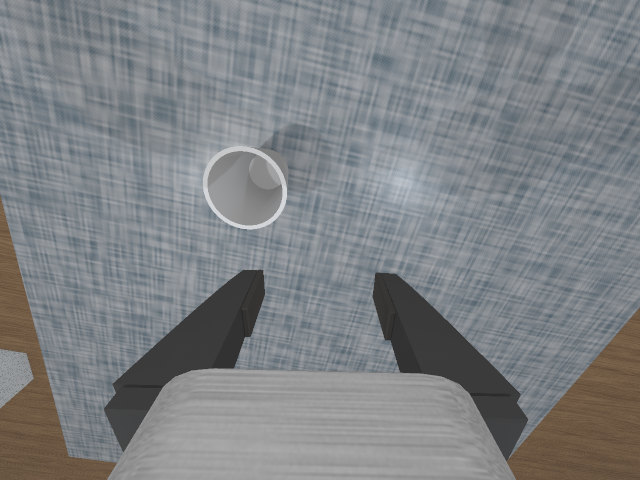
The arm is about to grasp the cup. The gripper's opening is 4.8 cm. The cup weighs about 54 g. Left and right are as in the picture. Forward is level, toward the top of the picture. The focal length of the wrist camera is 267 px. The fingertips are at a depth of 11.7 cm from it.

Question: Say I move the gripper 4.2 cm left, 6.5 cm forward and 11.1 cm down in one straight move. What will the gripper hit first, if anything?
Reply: Nothing
